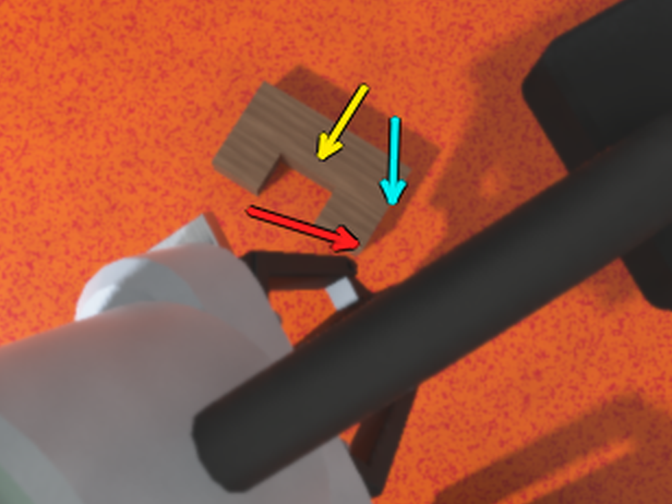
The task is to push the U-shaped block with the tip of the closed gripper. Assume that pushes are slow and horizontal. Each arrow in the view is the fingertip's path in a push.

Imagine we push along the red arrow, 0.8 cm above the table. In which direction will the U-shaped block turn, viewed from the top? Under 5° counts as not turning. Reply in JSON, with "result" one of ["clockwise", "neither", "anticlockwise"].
{"result": "anticlockwise"}
